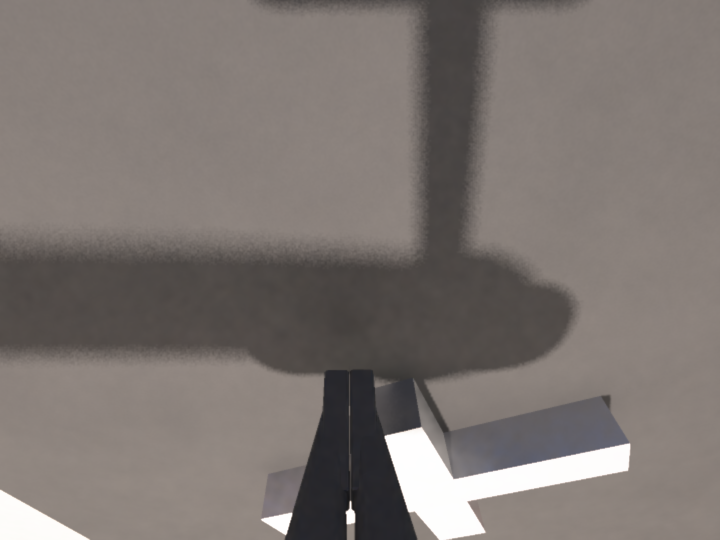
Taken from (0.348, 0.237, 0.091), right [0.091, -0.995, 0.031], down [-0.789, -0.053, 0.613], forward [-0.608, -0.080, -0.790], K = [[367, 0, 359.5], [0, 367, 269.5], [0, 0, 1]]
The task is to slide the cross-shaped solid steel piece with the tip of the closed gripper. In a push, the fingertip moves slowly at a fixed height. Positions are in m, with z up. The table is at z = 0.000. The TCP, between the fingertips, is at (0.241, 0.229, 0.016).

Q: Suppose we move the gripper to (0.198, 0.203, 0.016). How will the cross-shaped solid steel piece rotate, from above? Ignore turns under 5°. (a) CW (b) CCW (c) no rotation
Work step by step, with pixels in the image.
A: The push goes from (349, 382) to (403, 447).
In the image, it goes mostly down.
The center of mass is at (428, 472). Projected to the push's height, it's at (430, 483).
The push's line passes through the center of mass.
Pushing down, through the center of mass, slides it with almost no turn.
Answer: c

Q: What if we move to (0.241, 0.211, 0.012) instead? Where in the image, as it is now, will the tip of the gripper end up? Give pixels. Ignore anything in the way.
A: (399, 374)

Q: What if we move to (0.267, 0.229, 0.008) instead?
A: (355, 311)

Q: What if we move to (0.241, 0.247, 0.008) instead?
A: (296, 363)
